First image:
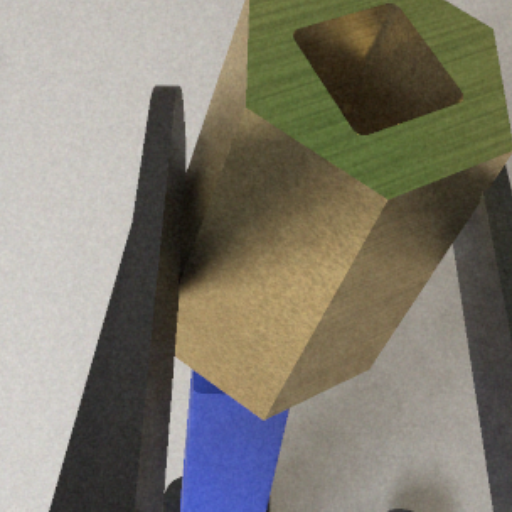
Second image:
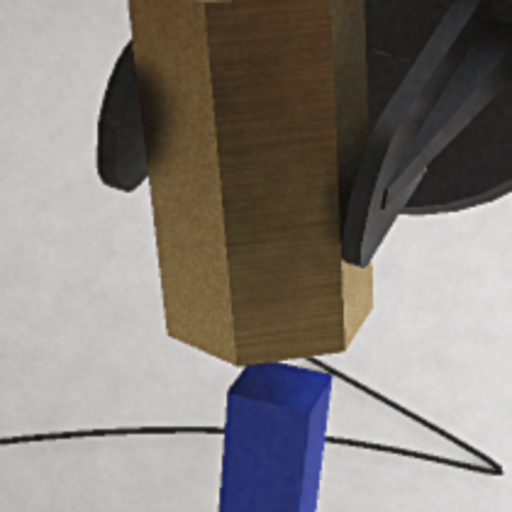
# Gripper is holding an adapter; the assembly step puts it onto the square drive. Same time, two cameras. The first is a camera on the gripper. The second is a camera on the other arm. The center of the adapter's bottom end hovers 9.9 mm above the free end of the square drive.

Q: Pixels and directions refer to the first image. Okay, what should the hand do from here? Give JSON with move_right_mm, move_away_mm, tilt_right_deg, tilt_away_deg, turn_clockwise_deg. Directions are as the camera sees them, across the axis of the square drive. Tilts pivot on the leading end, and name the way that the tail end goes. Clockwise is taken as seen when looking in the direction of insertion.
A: {"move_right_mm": -1.7, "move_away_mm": -1.5, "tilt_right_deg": -9, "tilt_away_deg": -2, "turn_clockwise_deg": 30}
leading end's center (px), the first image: [265, 299]
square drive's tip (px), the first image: [244, 345]
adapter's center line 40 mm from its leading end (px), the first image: [358, 105]
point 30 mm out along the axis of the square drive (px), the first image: [263, 220]
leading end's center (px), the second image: [272, 322]
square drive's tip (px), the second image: [281, 383]
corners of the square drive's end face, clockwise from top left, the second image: [253, 355], [334, 374], [310, 413], [225, 392]
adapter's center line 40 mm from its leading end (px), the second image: [250, 29]
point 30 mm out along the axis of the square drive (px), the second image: [300, 186]
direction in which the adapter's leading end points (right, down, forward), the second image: [0.02, 0.83, 0.56]
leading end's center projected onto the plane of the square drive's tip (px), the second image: [266, 384]
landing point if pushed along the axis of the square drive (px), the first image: [258, 336]
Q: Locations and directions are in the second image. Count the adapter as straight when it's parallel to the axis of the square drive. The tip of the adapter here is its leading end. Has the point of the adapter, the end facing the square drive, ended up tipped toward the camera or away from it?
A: Toward the camera
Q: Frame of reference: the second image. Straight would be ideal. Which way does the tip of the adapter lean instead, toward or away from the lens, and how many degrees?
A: Toward the lens, 1.7°
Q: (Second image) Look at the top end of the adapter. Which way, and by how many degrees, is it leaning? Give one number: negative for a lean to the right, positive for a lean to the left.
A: +8.8°
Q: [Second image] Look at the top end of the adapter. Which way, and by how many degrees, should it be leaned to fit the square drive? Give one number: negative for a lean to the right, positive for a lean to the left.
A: -8.8°
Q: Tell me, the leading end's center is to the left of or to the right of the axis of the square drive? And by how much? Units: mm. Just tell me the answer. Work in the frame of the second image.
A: left, 2 mm
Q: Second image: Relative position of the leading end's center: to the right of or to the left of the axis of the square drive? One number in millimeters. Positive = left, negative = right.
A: 2
